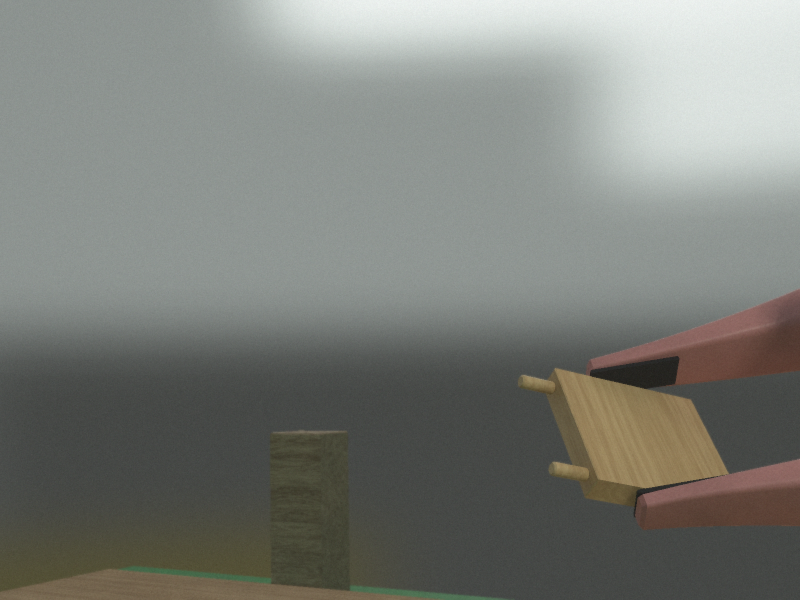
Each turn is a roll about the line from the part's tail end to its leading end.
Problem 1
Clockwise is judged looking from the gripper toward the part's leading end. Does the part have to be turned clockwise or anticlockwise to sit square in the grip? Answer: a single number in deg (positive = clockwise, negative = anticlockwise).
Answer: -3
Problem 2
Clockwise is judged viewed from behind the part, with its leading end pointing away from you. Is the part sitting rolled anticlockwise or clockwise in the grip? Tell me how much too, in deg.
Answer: 3° clockwise
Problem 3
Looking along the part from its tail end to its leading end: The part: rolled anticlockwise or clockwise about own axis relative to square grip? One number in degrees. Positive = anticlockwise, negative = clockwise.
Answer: -3
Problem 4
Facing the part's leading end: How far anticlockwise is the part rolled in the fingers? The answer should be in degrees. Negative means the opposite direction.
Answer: +3
